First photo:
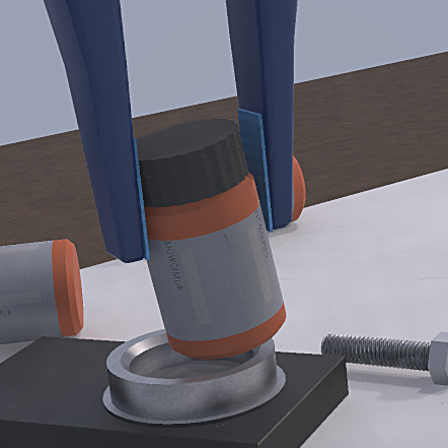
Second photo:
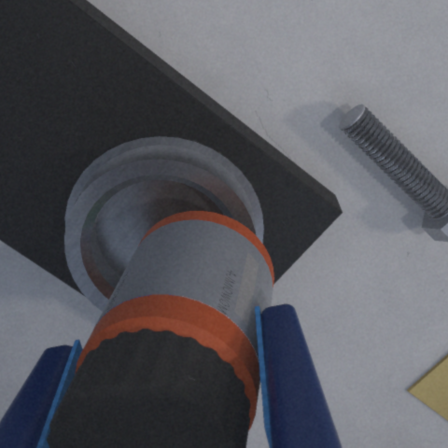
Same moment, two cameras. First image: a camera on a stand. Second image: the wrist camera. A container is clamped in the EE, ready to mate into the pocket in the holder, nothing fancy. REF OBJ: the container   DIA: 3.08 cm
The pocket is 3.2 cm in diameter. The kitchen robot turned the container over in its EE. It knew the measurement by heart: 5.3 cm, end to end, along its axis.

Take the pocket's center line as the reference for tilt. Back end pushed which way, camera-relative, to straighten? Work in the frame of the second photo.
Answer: Toward the camera.

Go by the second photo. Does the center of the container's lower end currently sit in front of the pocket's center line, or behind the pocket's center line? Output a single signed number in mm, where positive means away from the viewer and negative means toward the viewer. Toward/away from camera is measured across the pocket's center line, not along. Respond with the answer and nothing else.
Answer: 2

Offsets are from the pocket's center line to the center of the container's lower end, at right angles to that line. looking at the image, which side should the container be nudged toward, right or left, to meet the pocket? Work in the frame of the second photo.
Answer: left

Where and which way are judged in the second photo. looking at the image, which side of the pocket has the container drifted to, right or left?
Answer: right

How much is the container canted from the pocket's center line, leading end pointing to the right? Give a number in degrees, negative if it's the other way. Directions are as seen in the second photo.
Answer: 8

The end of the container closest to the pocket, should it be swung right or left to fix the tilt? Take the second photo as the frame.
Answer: It should be swung left.

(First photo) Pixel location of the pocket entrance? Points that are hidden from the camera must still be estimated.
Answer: (190, 352)

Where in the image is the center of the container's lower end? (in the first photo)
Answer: (229, 334)

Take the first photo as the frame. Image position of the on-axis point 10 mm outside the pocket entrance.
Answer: (186, 314)

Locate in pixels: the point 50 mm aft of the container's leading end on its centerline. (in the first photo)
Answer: (182, 150)

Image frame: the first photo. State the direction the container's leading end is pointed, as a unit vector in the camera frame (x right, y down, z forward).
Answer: [0.22, 0.93, 0.30]

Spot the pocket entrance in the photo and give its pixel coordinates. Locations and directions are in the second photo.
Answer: (160, 249)

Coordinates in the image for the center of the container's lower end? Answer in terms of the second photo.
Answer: (205, 269)

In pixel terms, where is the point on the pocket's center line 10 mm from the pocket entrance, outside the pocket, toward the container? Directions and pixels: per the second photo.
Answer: (156, 271)

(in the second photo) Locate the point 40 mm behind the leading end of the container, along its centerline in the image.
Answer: (163, 398)

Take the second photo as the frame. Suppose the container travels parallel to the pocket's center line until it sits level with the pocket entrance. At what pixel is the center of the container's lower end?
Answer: (205, 260)

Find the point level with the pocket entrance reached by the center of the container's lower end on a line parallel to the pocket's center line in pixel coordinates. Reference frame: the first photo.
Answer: (230, 348)
